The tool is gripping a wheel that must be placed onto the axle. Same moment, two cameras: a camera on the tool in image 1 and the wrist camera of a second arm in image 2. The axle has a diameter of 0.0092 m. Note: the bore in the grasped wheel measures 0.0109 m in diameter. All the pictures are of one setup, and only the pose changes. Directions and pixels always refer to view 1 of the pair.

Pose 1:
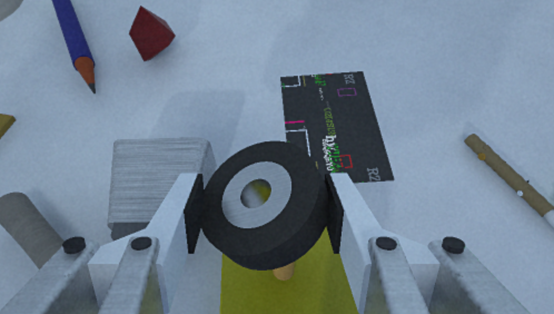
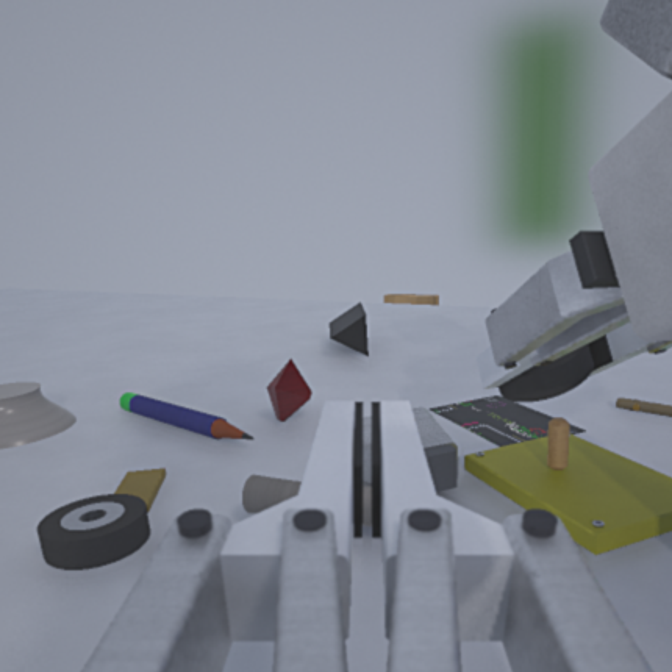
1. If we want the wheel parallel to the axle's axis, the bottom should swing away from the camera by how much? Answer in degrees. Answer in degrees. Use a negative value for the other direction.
2

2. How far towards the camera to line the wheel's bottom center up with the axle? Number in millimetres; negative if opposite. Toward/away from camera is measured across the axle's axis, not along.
6

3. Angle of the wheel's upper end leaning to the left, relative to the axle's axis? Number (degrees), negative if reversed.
21

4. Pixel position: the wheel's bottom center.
(271, 212)

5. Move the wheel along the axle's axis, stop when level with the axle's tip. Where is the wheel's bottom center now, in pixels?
(273, 235)

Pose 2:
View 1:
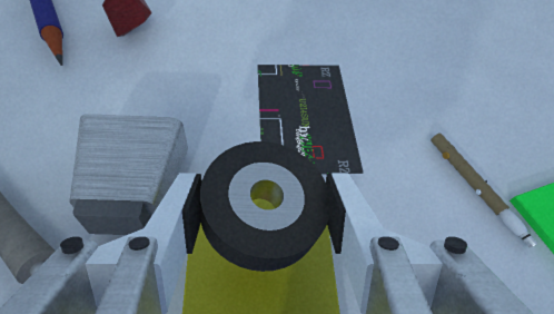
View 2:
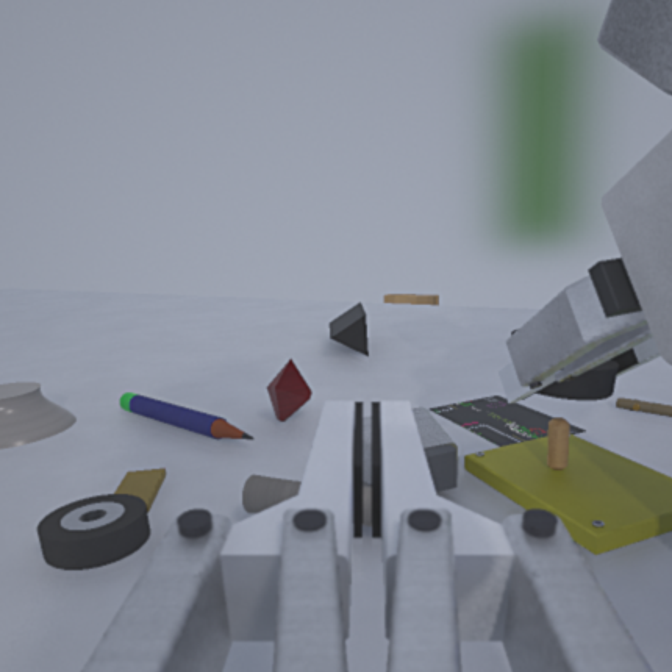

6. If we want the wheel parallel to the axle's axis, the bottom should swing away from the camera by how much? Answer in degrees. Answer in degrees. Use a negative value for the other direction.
-2

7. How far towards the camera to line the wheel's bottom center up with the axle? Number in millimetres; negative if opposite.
2

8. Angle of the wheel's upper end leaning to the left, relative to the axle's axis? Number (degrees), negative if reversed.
-7

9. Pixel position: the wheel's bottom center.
(260, 212)

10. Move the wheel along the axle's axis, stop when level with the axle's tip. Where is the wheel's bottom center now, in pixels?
(259, 229)

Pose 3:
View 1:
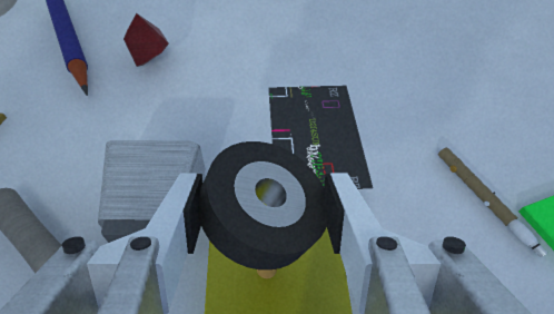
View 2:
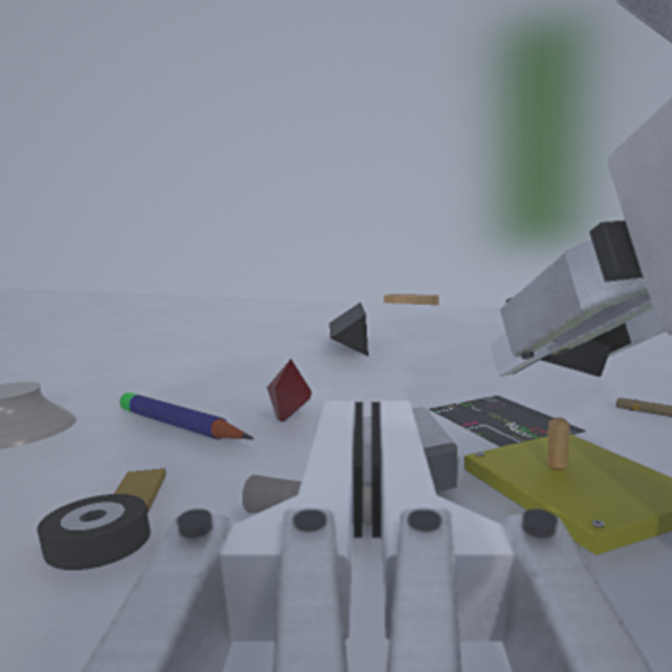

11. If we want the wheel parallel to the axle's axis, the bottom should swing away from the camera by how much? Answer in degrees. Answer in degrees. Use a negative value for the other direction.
1

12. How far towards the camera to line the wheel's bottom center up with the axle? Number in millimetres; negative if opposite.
1

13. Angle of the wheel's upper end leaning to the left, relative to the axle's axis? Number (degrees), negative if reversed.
-21

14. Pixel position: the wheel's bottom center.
(256, 212)

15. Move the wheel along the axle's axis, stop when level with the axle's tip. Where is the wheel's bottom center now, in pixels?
(257, 245)

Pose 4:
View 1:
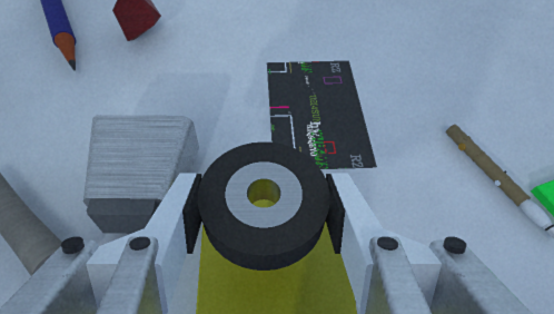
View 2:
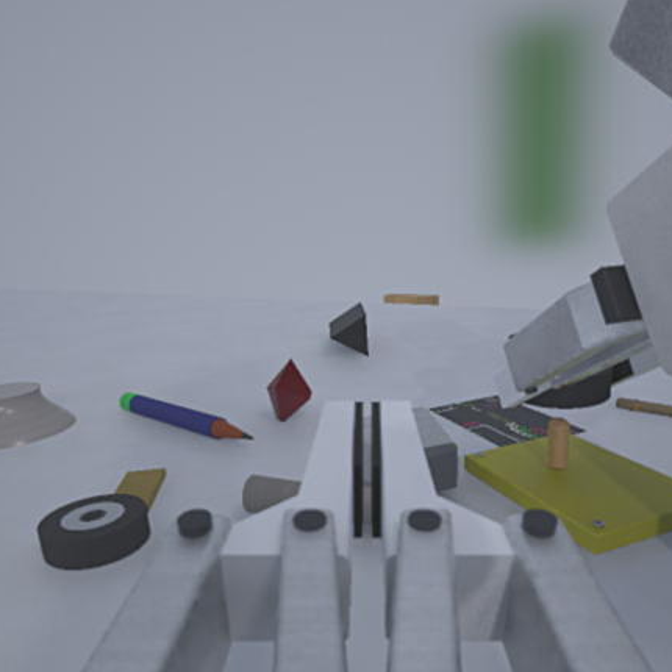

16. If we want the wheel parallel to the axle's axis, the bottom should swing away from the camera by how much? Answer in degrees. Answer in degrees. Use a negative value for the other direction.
0

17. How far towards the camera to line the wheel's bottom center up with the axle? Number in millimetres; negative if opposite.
0

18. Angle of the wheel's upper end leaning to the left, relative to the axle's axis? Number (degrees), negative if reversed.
0

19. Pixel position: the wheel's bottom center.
(263, 213)

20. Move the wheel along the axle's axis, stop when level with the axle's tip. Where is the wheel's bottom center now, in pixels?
(263, 227)

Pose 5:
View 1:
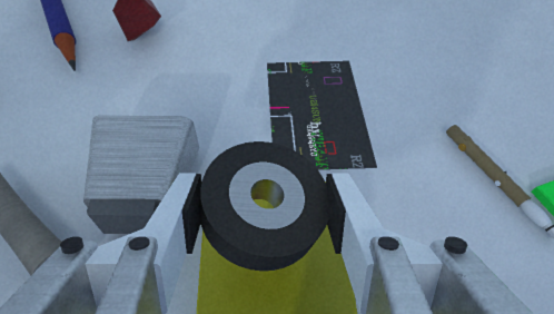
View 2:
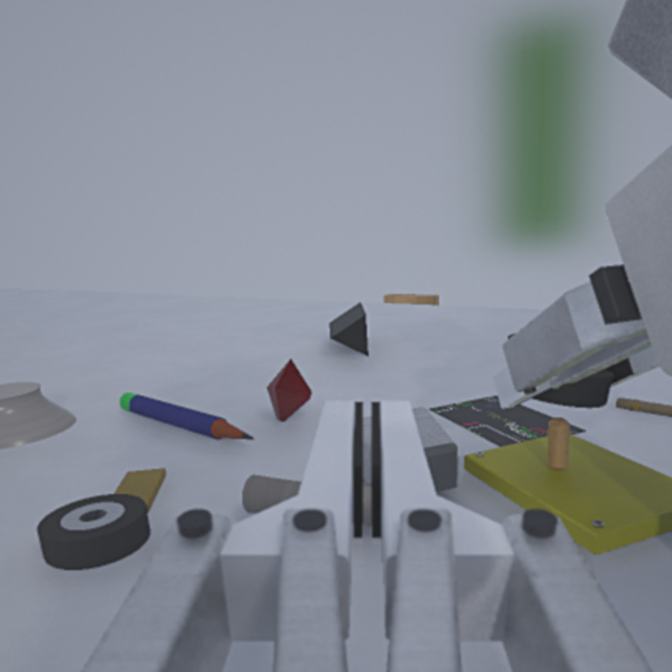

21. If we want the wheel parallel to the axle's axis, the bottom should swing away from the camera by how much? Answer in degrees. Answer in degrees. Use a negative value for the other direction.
-1

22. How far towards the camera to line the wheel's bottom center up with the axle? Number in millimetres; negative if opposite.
0

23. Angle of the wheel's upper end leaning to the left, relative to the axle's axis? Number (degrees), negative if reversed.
-10

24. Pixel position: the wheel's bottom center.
(260, 212)

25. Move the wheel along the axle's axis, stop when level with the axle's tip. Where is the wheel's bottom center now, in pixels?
(260, 227)

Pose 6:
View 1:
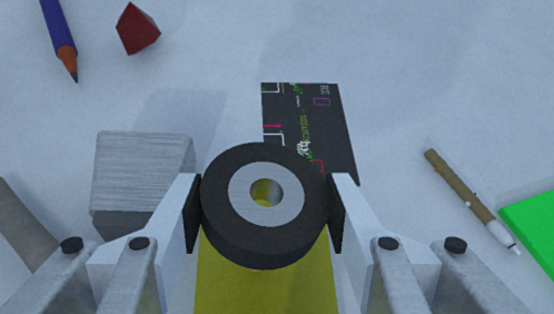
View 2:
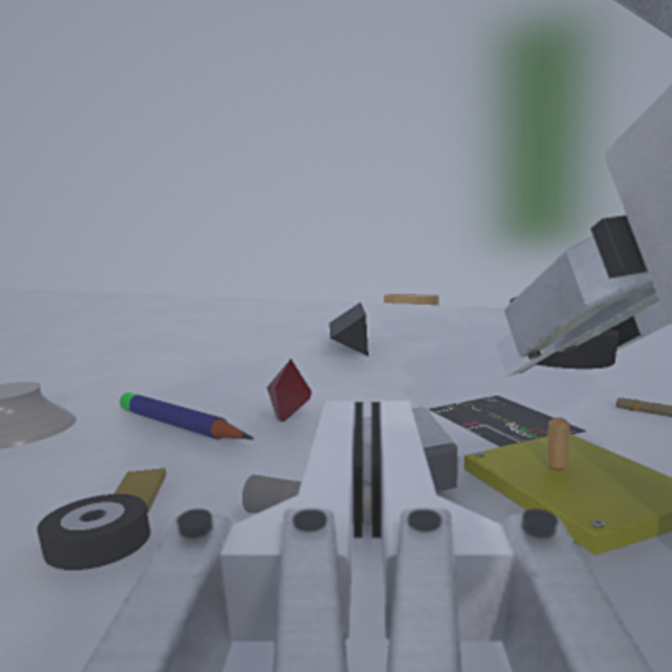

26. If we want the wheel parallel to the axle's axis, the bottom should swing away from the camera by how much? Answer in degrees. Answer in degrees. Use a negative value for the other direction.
1

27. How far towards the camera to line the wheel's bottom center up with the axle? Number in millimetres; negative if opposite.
-2

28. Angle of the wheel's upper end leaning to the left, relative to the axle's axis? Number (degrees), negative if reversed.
-5

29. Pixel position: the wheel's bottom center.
(260, 213)

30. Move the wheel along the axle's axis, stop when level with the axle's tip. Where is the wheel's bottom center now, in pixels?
(257, 245)
